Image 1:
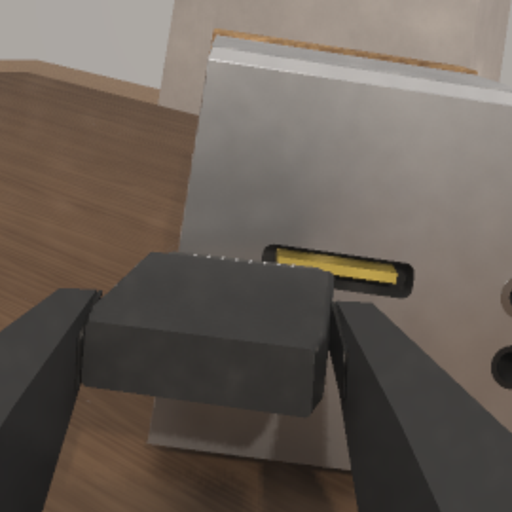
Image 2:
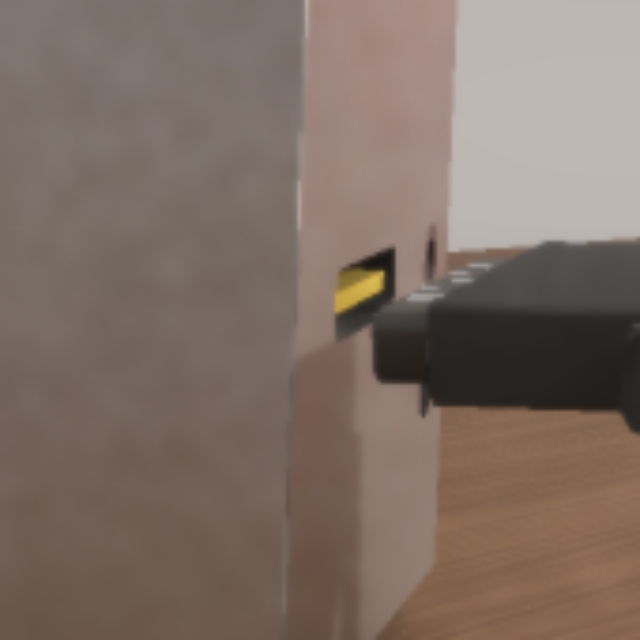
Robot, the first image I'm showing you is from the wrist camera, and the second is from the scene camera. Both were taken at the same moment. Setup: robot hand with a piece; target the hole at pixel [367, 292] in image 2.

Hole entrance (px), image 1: [337, 271]
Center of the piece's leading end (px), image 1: [243, 277]
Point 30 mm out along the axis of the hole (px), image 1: [361, 335]
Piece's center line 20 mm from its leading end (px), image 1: [224, 312]
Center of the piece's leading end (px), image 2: [432, 316]
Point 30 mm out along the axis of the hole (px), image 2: [629, 305]
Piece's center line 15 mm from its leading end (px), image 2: [569, 320]
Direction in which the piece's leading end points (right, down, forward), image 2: [-0.97, -0.01, 0.25]
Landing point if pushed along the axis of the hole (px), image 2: [326, 311]
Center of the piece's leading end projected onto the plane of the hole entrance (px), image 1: [242, 257]

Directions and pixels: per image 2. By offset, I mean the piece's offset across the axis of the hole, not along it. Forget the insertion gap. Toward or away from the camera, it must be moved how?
Away from the camera

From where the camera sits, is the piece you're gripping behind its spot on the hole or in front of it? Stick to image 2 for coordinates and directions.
In front

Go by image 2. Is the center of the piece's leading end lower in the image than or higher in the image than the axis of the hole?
Lower

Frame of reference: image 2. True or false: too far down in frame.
True

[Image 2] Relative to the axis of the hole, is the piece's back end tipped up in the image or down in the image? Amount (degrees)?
1.4 degrees up

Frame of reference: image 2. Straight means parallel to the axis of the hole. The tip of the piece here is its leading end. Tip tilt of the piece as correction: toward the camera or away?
As correction, the tip should be tilted 11.1° toward the camera.

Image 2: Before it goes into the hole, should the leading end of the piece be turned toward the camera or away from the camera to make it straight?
toward

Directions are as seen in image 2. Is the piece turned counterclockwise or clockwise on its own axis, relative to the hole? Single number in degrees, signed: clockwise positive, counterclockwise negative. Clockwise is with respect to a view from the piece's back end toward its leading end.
-5.3

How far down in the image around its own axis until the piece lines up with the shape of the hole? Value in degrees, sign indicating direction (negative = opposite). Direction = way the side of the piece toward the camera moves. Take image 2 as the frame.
-5.3
